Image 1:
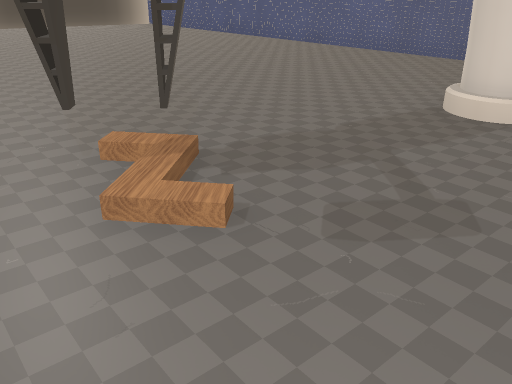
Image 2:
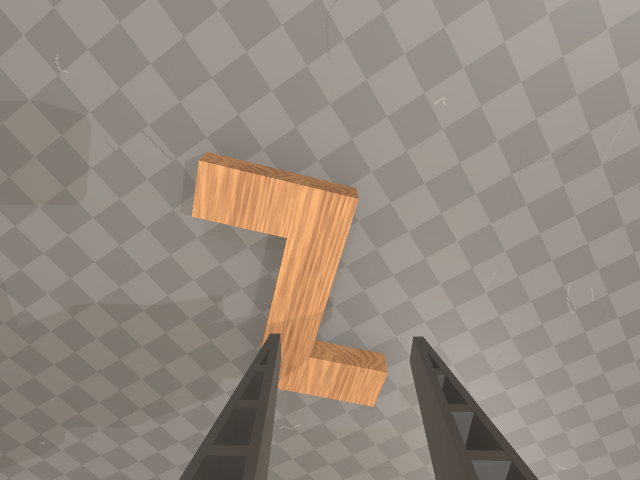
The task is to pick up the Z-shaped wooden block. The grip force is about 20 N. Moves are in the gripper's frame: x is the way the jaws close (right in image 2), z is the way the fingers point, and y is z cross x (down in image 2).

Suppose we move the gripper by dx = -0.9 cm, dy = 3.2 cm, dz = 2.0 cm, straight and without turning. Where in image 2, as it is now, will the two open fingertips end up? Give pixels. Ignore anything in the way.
(265, 373) and (372, 375)

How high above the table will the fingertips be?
2.4 cm

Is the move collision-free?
Yes.
